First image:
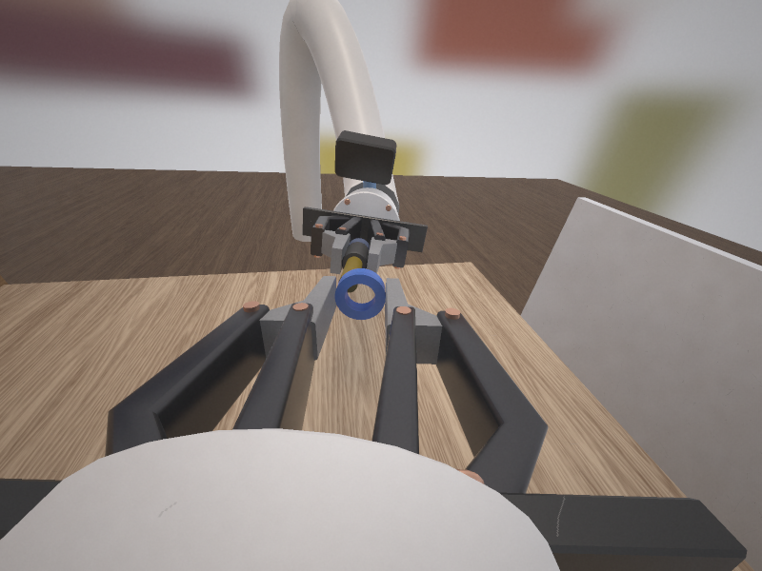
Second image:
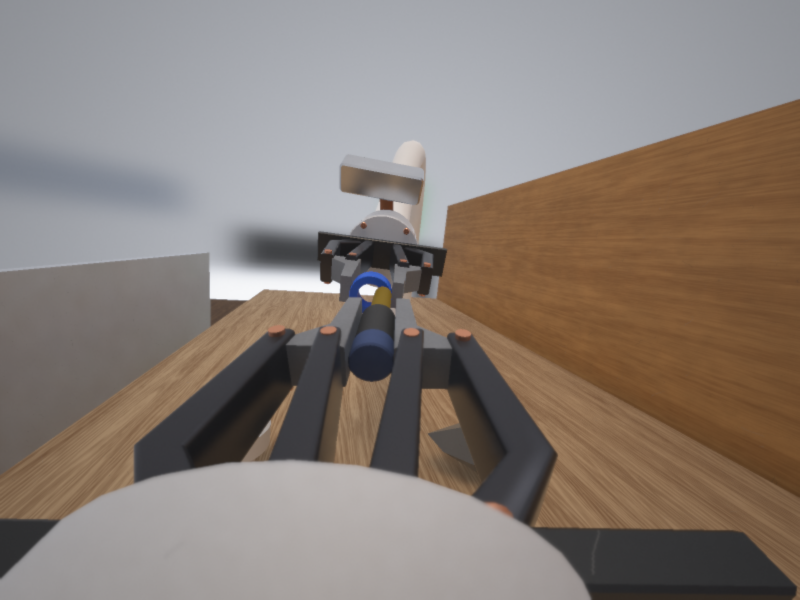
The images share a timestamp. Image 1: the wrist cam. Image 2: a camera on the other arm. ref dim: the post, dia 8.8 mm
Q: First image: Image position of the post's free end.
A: (348, 284)
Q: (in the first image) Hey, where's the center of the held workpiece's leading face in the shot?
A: (361, 290)
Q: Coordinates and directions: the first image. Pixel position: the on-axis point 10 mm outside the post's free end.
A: (345, 293)
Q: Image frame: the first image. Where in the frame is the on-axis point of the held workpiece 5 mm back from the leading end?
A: (360, 295)
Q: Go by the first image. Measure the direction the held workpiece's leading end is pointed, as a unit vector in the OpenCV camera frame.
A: [0.00, -0.39, 0.92]
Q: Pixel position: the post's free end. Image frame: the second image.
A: (382, 294)
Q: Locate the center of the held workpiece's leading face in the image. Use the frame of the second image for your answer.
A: (370, 296)
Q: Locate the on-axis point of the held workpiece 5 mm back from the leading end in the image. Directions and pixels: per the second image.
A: (371, 292)
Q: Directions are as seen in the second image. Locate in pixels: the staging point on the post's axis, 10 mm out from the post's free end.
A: (383, 288)
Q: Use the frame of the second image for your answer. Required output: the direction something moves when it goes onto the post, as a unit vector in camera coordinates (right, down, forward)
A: [0.00, 0.37, -0.93]
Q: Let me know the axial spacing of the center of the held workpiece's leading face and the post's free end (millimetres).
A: 2
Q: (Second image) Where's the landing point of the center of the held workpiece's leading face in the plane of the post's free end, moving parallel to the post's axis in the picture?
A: (370, 297)
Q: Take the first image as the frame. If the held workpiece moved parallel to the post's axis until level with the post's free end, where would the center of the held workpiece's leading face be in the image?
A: (361, 289)
